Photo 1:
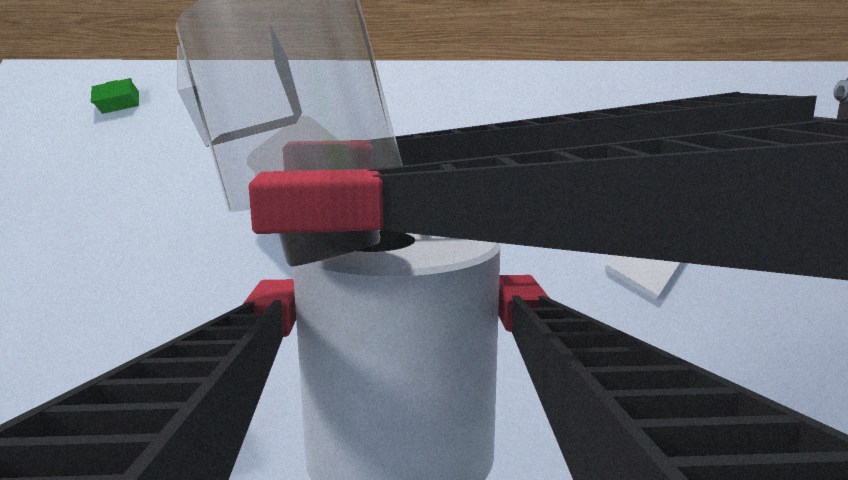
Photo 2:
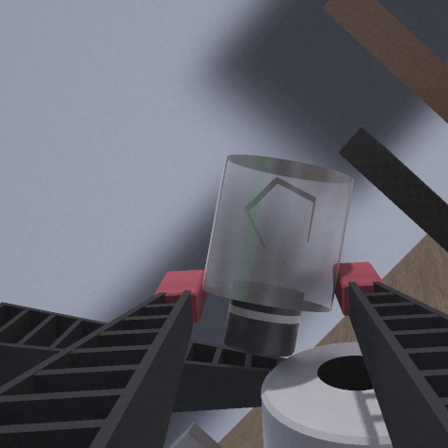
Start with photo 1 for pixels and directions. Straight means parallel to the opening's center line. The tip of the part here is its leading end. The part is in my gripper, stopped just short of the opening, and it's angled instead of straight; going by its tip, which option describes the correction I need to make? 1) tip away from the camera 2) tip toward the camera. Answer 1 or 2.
1
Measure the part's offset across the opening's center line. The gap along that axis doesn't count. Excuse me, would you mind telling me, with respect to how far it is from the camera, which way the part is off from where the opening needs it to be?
Too near the camera
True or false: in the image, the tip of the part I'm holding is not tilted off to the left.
True
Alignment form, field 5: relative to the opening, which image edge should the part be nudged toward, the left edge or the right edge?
Right edge
